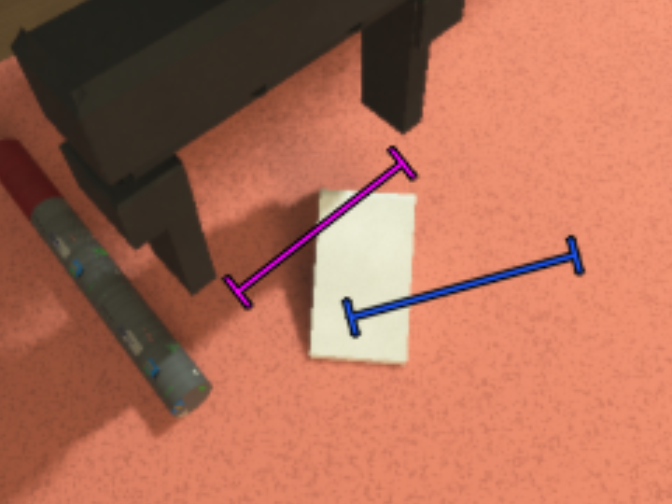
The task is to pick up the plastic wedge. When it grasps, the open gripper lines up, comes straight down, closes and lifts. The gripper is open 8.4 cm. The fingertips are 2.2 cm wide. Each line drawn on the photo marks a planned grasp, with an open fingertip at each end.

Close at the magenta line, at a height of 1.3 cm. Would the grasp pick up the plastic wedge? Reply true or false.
false
